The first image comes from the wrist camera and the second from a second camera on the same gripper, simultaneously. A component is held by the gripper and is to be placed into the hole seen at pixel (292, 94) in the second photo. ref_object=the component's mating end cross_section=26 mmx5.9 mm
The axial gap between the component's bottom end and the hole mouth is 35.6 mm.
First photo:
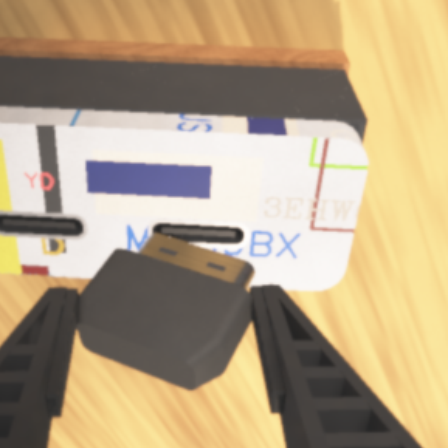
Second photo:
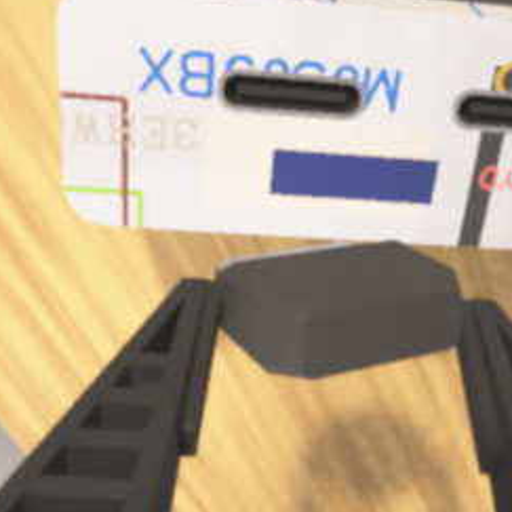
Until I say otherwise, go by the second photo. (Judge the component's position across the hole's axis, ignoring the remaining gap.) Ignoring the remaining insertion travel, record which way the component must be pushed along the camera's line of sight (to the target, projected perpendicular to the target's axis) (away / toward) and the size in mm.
Toward, 16.4 mm
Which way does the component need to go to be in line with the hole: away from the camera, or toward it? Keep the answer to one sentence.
It needs to go toward the camera.
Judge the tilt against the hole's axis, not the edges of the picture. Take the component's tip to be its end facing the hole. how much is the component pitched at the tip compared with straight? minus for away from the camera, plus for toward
-8°
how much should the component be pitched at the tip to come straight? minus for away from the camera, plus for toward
+8°
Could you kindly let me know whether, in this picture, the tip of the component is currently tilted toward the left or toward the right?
The tip is tilted toward the left.
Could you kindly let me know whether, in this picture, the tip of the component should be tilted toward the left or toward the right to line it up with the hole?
The tip should be tilted toward the right.
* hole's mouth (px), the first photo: x=198, y=233
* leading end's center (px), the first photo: x=201, y=255
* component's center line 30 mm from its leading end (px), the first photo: x=135, y=355
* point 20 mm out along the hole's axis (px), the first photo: x=195, y=275
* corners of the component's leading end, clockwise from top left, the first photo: x=148, y=229, x=256, y=262, x=255, y=281, x=150, y=248
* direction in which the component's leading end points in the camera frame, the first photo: [0.45, -0.67, 0.59]
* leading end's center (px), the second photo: x=287, y=266
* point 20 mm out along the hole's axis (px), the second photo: x=298, y=135
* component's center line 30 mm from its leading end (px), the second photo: x=384, y=332
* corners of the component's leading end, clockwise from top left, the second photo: x=214, y=259, x=355, y=239, x=354, y=272, x=214, y=295
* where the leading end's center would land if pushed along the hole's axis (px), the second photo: x=279, y=175
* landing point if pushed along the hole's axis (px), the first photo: x=205, y=180
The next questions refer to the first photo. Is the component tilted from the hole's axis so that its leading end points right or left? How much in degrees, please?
right, 23 degrees
